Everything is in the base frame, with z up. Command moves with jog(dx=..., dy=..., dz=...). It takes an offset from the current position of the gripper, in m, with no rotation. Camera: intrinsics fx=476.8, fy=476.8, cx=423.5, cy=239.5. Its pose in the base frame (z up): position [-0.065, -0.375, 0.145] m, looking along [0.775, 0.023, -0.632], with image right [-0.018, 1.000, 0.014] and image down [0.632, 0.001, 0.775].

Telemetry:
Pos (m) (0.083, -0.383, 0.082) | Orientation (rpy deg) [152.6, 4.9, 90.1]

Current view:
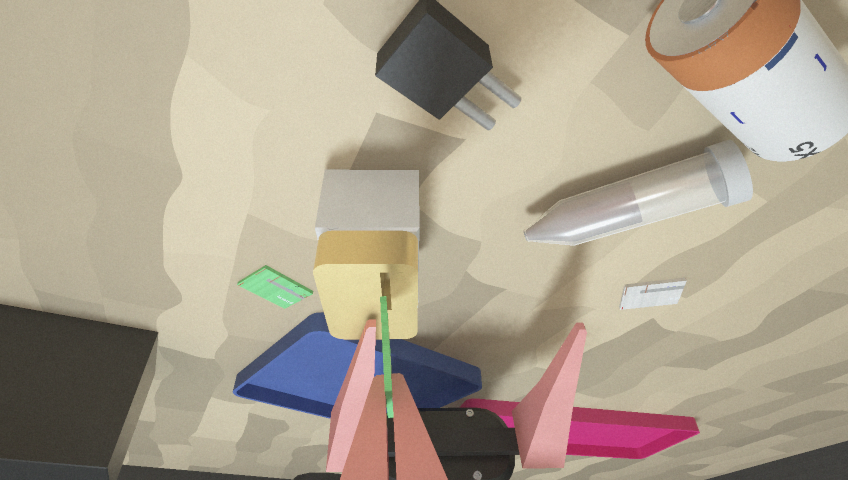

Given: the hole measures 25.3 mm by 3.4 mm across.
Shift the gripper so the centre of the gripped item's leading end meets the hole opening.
jog(dx=0.005, dy=0.000, dz=-0.012)
